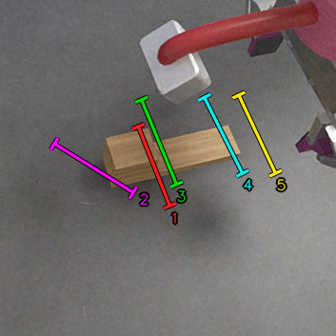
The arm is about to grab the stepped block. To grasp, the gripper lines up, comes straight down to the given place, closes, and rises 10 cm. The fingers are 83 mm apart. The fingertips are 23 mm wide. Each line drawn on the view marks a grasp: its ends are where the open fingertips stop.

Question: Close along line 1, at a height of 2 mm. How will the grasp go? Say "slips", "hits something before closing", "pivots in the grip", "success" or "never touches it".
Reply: success
